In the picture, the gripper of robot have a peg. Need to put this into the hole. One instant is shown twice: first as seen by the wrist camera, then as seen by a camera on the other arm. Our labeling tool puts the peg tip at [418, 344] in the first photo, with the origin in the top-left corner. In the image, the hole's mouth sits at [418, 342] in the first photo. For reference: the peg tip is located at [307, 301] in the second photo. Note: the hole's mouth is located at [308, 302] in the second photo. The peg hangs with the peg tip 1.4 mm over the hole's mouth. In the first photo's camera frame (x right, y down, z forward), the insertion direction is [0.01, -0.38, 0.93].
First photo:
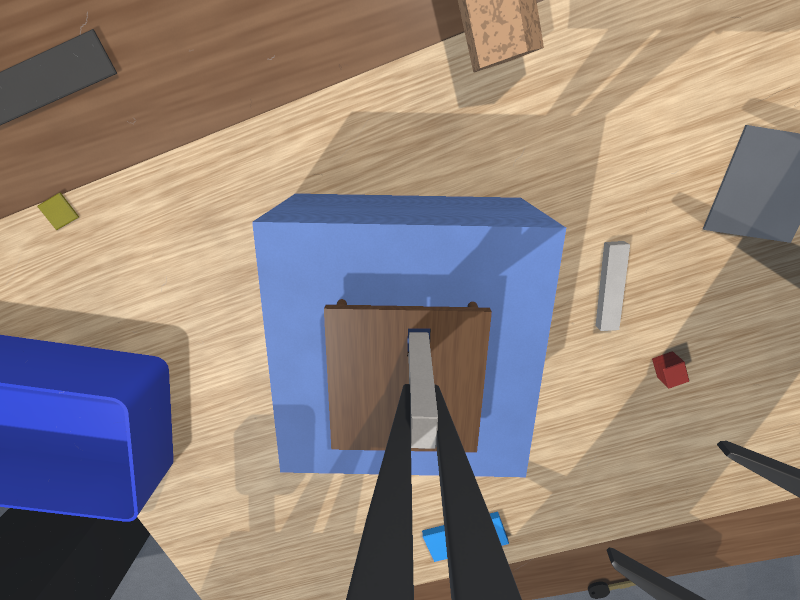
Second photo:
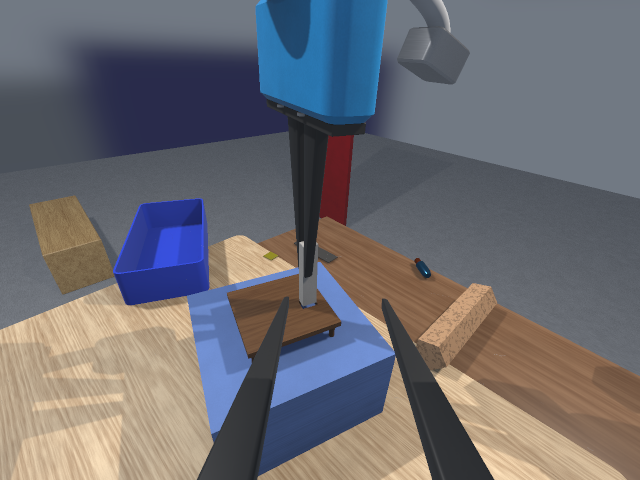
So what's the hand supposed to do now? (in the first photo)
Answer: It's lined up and straight, so guide it straight in.

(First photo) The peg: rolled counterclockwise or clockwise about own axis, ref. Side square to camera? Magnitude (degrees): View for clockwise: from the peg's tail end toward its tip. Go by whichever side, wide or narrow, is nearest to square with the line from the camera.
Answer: Clockwise, 5°

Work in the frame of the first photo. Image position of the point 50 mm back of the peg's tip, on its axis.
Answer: [422, 411]

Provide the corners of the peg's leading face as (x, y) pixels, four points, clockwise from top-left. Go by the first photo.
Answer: [410, 332], [427, 333], [426, 356], [409, 356]

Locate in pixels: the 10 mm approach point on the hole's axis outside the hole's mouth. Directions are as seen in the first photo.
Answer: [419, 353]

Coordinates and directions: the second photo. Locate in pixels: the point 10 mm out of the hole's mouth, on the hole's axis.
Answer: [308, 294]

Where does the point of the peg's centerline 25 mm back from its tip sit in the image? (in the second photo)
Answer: [308, 279]

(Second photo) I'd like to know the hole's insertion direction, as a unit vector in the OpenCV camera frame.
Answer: [-0.03, 0.86, 0.51]

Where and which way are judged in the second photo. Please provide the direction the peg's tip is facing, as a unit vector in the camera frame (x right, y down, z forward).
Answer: [-0.03, 0.86, 0.51]

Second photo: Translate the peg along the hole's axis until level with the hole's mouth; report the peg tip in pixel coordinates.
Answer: [307, 302]

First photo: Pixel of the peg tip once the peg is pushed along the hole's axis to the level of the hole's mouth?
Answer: [418, 343]
